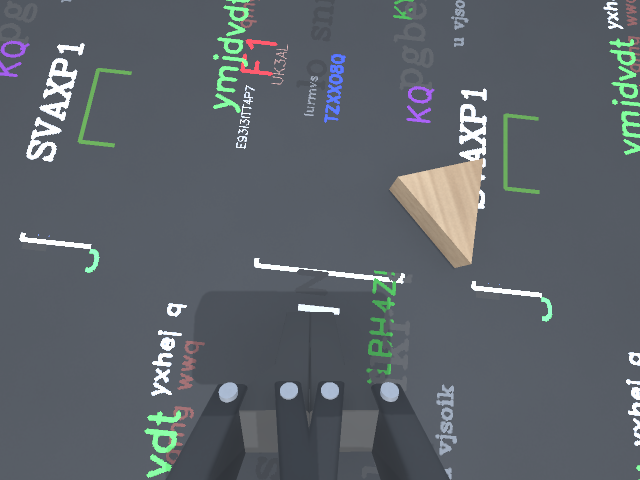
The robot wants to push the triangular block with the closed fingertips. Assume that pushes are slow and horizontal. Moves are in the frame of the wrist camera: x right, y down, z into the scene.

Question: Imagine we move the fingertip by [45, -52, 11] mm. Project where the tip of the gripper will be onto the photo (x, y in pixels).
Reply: [428, 188]

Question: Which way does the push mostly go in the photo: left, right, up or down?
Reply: up

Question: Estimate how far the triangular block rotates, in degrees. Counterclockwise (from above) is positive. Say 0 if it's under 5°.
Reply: -35

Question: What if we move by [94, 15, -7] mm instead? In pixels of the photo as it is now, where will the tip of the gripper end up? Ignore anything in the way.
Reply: [592, 382]
